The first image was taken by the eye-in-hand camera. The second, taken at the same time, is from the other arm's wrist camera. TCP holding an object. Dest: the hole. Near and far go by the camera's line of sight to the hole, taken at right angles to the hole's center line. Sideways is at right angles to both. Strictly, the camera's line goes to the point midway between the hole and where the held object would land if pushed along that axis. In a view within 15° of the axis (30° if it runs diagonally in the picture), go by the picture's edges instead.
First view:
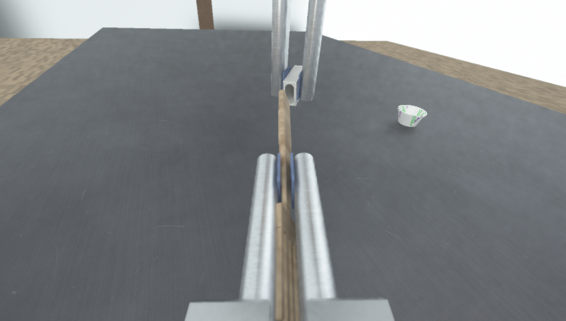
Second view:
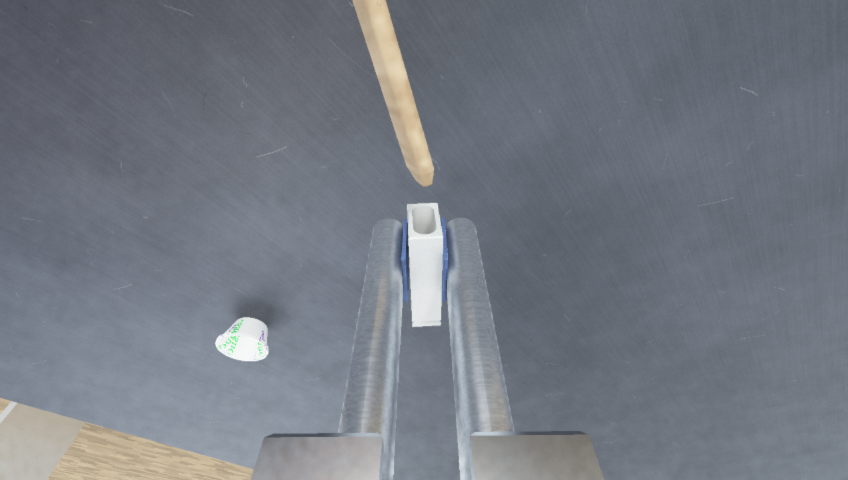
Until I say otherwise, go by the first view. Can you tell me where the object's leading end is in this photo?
[284, 94]

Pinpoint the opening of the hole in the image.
[289, 94]

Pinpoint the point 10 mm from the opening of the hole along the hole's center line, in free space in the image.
[286, 99]

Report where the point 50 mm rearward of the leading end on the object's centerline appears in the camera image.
[285, 145]

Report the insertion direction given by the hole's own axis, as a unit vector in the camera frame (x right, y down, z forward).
[0.26, -0.61, 0.75]

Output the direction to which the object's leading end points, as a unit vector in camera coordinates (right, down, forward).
[-0.01, -0.73, 0.68]

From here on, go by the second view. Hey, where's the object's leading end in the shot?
[424, 181]

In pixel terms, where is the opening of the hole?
[423, 219]

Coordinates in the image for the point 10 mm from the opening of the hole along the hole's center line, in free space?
[423, 189]

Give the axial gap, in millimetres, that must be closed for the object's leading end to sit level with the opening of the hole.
16 mm

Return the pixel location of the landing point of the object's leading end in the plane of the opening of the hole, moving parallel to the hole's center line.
[424, 231]

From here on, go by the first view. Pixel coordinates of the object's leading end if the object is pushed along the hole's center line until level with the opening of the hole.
[289, 85]

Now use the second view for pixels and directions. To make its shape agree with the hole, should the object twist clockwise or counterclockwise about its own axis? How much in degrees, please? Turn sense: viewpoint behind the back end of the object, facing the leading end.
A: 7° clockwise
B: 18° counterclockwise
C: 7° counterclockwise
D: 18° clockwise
D

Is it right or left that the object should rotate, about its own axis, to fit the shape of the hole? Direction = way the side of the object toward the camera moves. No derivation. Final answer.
left

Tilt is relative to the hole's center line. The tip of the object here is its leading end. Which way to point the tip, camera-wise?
Away from the camera.

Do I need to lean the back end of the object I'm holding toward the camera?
Yes.

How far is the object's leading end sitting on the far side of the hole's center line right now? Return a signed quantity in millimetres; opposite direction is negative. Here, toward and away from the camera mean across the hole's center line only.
-7

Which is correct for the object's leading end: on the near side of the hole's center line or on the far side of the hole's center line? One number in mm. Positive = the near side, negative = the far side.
7

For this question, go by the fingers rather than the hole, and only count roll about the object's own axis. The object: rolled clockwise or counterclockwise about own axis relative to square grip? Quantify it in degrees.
counterclockwise, 19°

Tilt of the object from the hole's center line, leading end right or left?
right

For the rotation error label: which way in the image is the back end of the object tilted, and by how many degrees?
Left, 16°
